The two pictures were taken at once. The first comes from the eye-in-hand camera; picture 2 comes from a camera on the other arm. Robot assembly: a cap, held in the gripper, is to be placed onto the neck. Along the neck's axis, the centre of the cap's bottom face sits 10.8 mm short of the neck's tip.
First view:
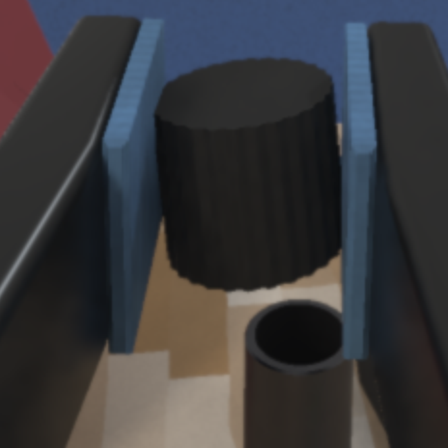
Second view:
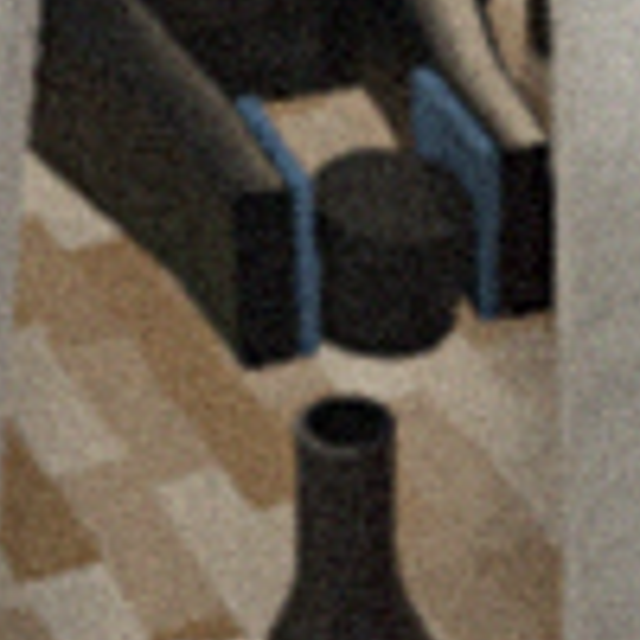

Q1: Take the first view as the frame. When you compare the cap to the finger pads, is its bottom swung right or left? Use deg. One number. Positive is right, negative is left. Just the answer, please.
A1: +7

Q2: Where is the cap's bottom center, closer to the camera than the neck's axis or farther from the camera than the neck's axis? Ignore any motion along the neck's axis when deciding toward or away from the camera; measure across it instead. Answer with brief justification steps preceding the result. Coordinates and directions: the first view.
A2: The first view: bottom at (257, 240), neck at (299, 333)
The second view: bottom at (374, 310), neck at (344, 421)
Let g be the gap along the axis, d the offset away from the first view's camera, and s the offset to the right in the first view
s ≈ -4.0 mm
In the first view it looks 7.3 mm out along the axis: 0.79 g + 0.61 d + 0.01 s = 7.3
In the second view it looks 10.7 mm out along the axis: 0.81 g - 0.55 d - 0.18 s = 10.7
Solving: g = 10.9 mm, d = -2.1 mm
Answer: Closer

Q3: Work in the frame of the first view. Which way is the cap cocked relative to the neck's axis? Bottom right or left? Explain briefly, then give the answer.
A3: Bottom at (257, 240)
10 mm back along its center line: (246, 133)
If it were straight, that would be at (259, 137)
The difference has a component of 12.7 px left
At about 11.33 px/mm, that's 12.7 / 11.33 = 1.1 mm
Its back end leans asin(1.1 / 10) = 6° that way, so its bottom points right
Answer: Right

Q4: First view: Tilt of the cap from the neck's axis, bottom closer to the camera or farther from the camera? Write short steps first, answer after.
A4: If it were straight, the cap would be seen about 56° from end-on
It's seen about 62° from end-on
Its back end leans 62 - 56 = 6° farther from the camera, so its bottom points closer to the camera
Answer: Closer

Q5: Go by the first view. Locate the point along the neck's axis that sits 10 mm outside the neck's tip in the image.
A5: (301, 236)

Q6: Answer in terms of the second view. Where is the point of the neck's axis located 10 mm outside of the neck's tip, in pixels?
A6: (343, 336)

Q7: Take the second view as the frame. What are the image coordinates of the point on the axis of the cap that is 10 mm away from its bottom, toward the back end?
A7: (387, 226)

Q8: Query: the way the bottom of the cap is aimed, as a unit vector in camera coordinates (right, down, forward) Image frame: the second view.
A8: [-0.13, 0.88, 0.46]

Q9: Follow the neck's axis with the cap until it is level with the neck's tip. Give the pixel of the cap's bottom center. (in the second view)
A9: (375, 402)

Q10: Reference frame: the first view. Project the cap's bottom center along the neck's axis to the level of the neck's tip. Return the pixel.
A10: (256, 348)

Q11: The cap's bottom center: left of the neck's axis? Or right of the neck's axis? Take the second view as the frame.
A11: Right

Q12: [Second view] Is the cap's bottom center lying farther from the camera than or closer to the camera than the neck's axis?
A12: Farther
